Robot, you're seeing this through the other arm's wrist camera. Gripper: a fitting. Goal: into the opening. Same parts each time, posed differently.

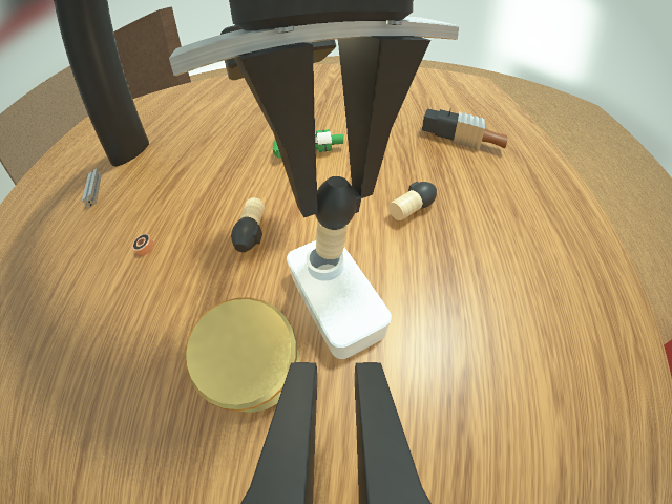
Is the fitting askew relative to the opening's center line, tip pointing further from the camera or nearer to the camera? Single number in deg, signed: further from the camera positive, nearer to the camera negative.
-3
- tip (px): [329, 249]
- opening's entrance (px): [324, 257]
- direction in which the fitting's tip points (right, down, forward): [-0.10, 0.67, 0.73]

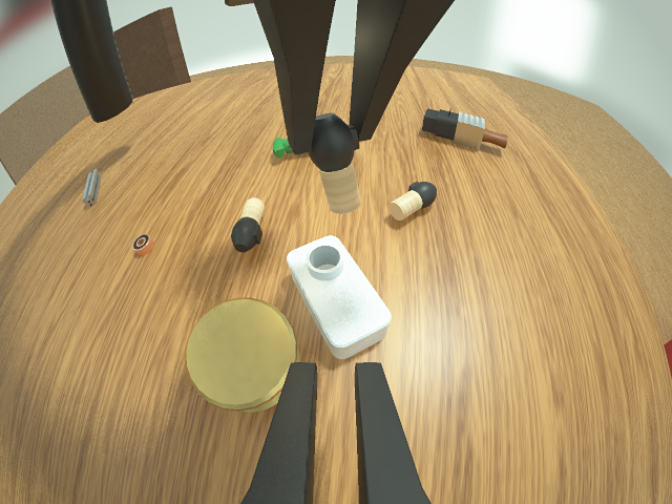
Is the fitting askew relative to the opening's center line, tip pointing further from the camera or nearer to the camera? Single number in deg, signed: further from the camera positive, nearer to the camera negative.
-12
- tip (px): [345, 205]
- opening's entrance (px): [324, 257]
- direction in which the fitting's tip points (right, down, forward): [0.22, 0.75, 0.62]

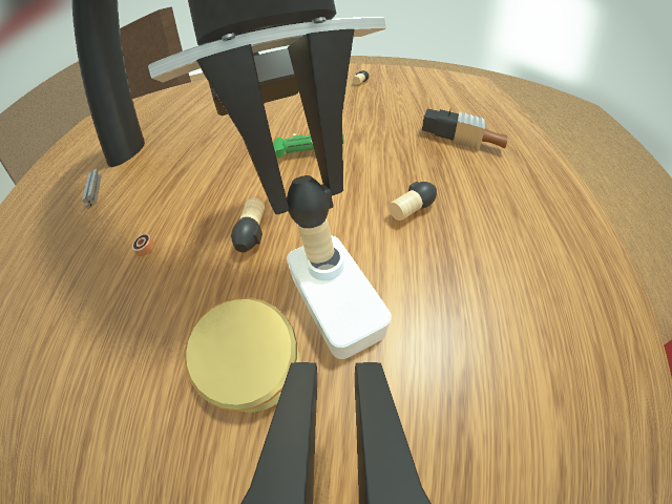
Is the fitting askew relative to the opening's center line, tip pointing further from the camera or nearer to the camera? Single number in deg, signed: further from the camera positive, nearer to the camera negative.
-16
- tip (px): [320, 254]
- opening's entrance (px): [324, 257]
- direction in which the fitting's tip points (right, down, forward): [0.17, 0.79, 0.58]

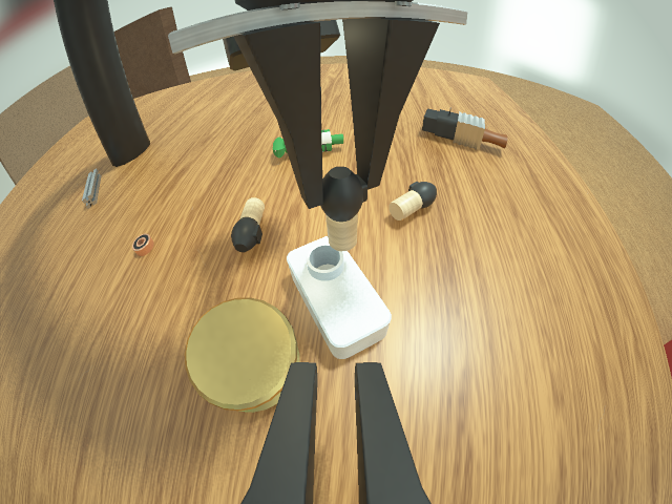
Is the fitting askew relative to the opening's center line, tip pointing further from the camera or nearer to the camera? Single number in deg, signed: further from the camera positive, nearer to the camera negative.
0
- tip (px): [342, 240]
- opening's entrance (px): [324, 257]
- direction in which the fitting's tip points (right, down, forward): [0.05, 0.62, 0.78]

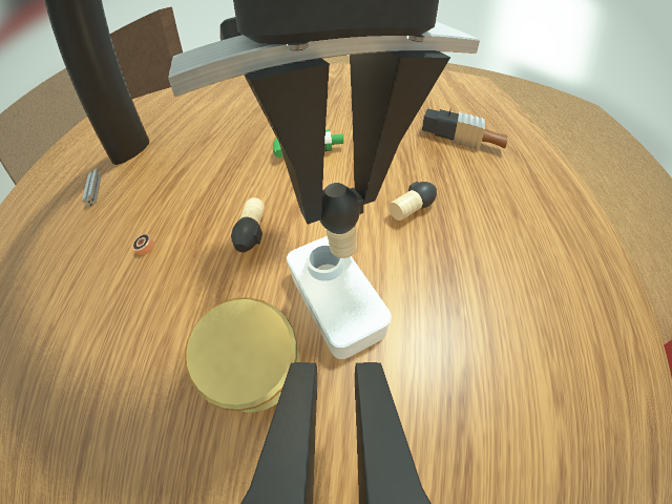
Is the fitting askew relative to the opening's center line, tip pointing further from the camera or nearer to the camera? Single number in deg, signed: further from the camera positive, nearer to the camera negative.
4
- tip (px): [343, 247]
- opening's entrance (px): [324, 257]
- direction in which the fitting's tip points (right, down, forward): [0.10, 0.56, 0.82]
